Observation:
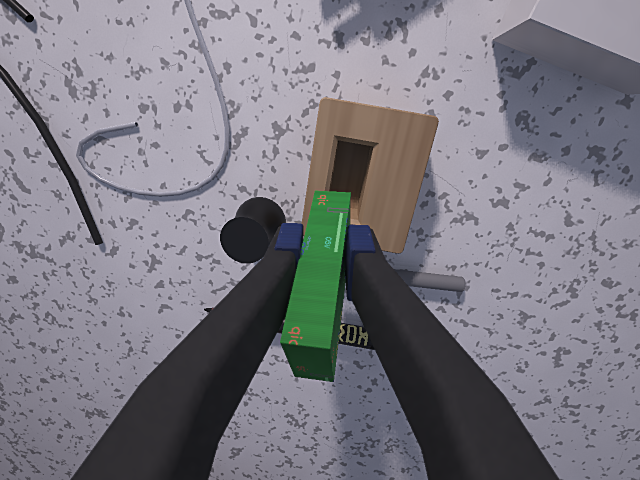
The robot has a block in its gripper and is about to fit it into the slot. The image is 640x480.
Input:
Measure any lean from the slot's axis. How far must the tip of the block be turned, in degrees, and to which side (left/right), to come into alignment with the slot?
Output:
4 degrees, left
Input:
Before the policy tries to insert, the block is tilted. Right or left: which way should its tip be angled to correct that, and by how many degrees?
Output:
Left, 4 degrees
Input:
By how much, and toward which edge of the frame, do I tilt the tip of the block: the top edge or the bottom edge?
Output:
31° toward the bottom edge
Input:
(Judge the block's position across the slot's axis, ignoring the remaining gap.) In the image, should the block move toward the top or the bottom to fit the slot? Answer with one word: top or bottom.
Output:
top
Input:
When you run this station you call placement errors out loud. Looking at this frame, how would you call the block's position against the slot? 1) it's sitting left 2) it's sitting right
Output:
1
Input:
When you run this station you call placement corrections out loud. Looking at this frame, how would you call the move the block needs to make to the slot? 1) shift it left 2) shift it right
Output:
2
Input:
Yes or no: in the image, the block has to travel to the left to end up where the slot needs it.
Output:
No
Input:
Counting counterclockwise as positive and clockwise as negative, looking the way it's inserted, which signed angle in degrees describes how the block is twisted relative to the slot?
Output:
9°
